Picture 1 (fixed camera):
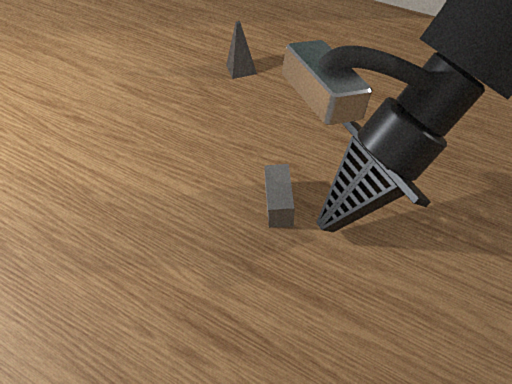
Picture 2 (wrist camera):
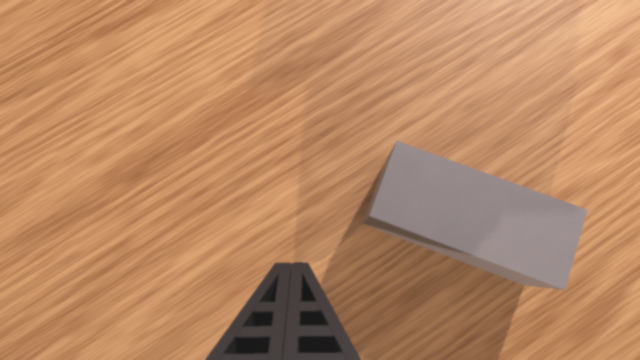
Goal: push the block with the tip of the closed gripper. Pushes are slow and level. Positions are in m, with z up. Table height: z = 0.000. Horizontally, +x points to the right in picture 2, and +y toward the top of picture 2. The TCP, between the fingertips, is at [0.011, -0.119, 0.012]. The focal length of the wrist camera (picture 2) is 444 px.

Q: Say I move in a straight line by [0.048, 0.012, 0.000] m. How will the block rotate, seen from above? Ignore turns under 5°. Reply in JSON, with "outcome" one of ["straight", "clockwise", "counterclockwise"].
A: {"outcome": "straight"}
